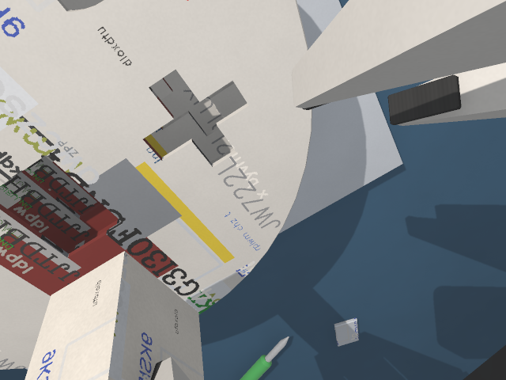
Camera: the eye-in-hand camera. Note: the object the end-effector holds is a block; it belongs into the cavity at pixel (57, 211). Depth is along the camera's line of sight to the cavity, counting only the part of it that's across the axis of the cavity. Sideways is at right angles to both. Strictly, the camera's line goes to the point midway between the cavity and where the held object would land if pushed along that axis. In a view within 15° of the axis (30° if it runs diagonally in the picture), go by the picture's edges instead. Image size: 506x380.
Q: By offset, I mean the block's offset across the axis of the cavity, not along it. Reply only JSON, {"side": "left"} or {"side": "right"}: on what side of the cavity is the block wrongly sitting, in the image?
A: {"side": "right"}
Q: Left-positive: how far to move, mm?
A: 26.9 mm
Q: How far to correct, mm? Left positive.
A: 26.9 mm
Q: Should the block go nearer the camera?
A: Yes
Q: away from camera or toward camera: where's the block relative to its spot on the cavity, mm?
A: away from camera, 2.8 mm
